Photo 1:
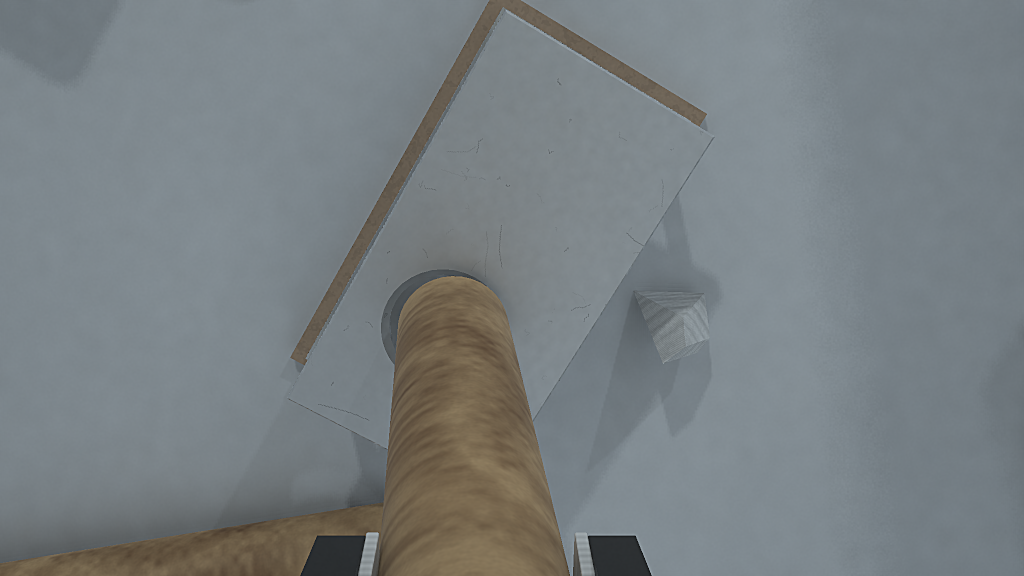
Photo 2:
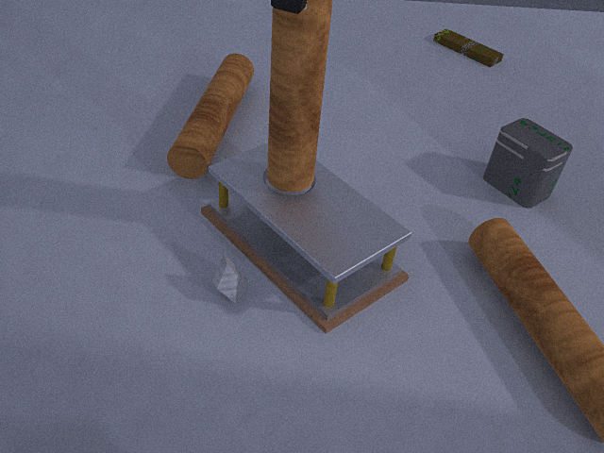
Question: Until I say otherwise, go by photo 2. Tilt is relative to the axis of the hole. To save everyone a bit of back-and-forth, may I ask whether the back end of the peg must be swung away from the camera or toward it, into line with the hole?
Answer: Away
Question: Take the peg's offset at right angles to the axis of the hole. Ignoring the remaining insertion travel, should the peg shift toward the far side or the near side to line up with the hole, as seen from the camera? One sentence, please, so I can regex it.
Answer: It should shift toward the far side.
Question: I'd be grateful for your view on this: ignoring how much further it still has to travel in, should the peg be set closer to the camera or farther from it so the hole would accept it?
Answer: farther
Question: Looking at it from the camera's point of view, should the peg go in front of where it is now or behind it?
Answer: behind
